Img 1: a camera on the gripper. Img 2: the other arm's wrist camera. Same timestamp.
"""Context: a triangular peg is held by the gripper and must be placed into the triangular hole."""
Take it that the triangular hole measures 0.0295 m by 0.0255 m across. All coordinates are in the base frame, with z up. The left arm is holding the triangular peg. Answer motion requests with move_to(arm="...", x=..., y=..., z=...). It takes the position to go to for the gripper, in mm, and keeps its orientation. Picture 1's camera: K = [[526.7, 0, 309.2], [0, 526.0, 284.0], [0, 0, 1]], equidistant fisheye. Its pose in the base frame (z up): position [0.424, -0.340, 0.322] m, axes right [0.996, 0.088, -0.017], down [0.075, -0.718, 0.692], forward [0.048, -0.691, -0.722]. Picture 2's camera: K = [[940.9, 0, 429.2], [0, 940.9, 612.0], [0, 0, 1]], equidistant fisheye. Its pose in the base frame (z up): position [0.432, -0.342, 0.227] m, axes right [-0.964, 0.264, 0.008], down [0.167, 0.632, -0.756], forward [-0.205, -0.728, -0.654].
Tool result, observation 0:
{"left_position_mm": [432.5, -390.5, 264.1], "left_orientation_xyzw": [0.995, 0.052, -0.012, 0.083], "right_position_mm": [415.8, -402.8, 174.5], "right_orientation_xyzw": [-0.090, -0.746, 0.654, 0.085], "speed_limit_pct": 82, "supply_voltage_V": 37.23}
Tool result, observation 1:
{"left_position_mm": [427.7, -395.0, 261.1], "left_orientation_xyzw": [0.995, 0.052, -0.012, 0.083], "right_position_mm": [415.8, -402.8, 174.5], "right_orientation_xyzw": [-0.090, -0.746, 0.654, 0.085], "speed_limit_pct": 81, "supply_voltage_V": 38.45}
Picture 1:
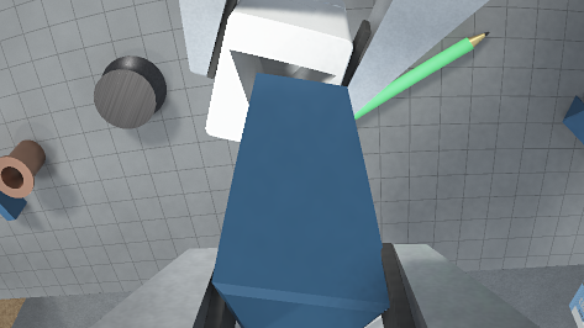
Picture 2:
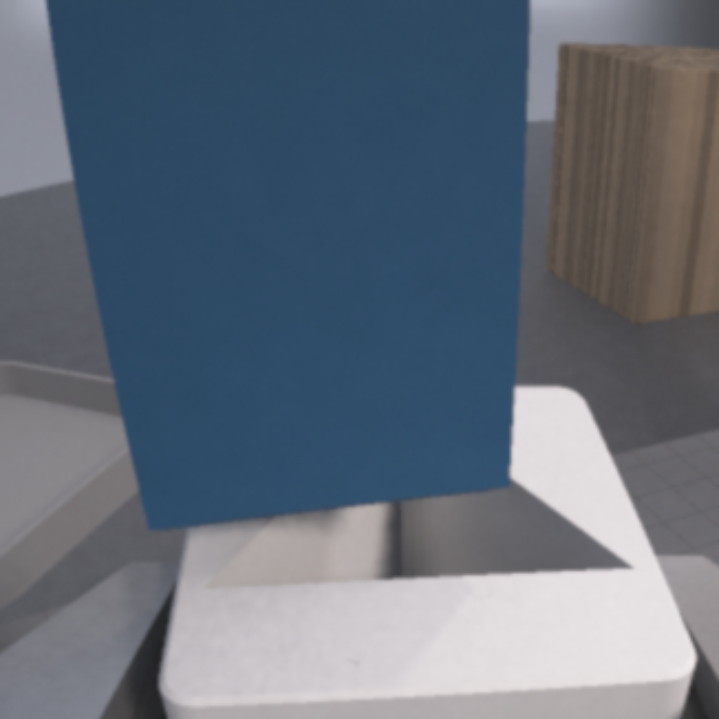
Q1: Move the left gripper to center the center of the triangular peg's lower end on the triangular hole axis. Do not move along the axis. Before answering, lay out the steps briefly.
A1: Now at [427.7, -395.0, 261.1]
Move by [-6.3, 1.3, 0.0]
x: 427.7 - 6.3 = 421.4
y: -395.0 + 1.3 = -393.7
z: 261.1 + 0.0 = 261.1
Final answer: move_to(arm="left", x=421.4, y=-393.7, z=261.1)

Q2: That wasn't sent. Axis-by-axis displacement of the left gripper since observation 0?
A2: [-4.8, -4.5, -3.0]

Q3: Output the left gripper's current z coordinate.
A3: 261.1 mm

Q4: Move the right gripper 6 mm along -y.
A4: move_to(arm="right", x=415.8, y=-408.8, z=174.5)
